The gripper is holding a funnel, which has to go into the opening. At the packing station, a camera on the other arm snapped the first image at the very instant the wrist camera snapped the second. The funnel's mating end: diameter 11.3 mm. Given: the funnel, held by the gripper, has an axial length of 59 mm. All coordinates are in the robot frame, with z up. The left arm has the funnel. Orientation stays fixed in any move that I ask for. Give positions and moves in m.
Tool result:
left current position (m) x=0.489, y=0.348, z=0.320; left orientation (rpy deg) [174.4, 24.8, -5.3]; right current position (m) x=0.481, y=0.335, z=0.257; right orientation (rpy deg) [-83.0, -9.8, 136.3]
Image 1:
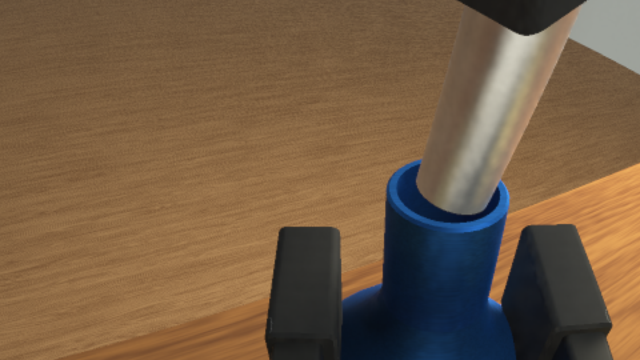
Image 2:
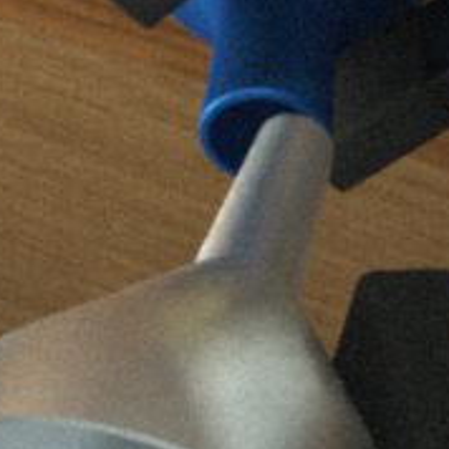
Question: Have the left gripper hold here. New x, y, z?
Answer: x=0.489, y=0.348, z=0.320
